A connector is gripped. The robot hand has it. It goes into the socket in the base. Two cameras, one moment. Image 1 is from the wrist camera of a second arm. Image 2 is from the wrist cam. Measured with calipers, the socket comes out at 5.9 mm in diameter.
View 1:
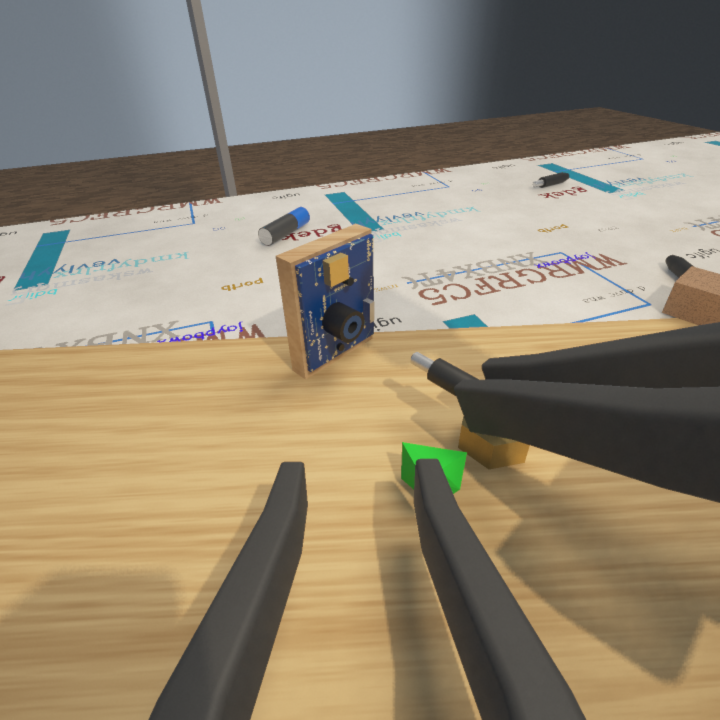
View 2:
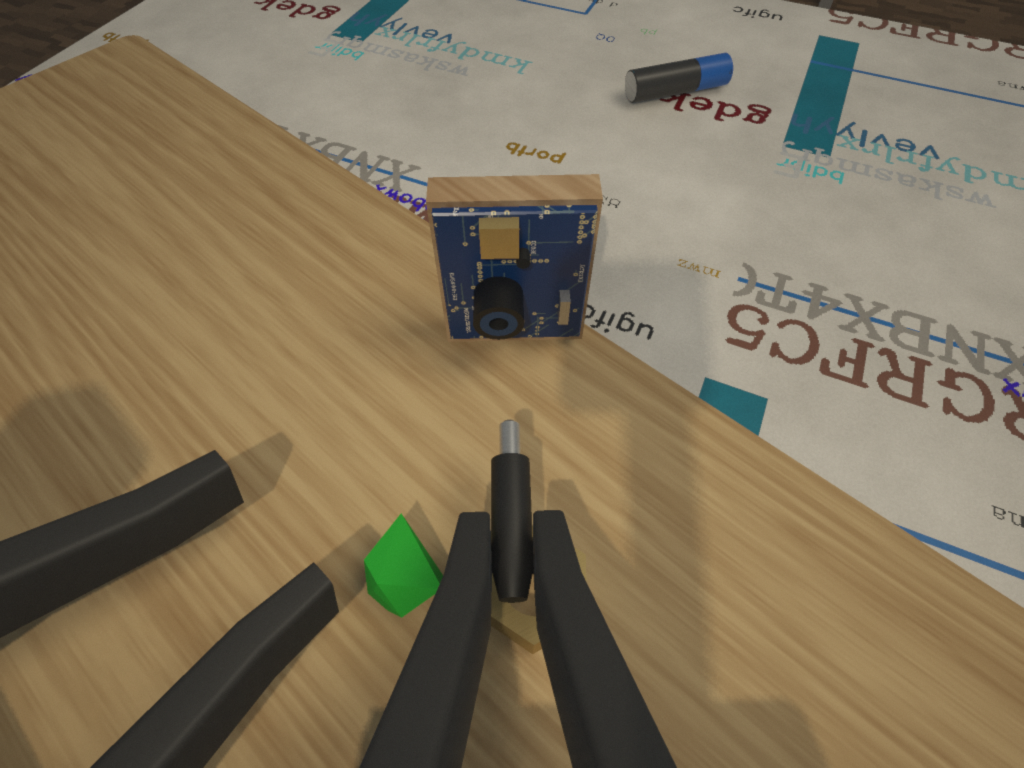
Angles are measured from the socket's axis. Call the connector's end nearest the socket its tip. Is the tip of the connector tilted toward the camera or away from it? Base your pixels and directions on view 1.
toward
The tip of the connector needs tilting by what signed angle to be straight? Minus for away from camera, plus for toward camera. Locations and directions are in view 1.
-2°
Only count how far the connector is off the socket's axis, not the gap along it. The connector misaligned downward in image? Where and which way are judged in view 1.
No
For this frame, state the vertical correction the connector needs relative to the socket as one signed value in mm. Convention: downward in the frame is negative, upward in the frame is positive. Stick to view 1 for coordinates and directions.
-0.9 mm
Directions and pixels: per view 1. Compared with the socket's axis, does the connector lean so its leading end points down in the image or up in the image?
up
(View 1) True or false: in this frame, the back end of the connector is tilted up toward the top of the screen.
False
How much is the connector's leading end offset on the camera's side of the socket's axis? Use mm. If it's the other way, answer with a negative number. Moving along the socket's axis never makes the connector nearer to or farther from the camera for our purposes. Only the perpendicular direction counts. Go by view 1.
-2.7
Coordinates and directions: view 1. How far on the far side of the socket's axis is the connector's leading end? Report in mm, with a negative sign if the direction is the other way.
2.7
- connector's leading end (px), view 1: (413, 357)
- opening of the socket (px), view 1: (352, 327)
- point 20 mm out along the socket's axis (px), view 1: (385, 345)
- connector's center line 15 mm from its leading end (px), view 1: (442, 373)
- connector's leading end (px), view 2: (509, 422)
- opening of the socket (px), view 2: (498, 324)
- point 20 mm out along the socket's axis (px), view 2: (499, 380)
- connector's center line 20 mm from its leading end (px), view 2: (510, 494)
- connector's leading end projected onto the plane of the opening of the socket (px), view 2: (507, 326)
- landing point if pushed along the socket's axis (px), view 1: (356, 327)
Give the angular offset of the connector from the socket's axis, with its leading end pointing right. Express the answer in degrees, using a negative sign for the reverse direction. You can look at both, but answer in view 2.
0
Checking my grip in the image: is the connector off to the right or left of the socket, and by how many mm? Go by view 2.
Right, 2.6 mm
